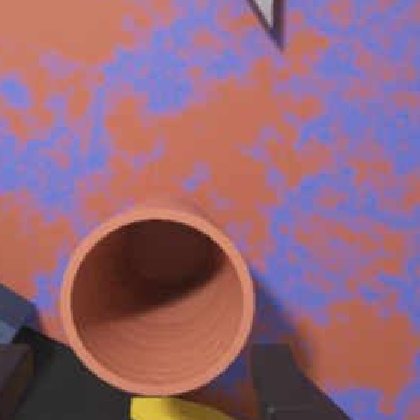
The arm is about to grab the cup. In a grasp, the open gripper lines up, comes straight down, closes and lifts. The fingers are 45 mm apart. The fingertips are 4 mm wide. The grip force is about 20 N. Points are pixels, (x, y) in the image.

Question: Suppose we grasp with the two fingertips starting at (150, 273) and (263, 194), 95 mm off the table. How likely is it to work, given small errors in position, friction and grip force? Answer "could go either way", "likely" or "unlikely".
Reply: could go either way
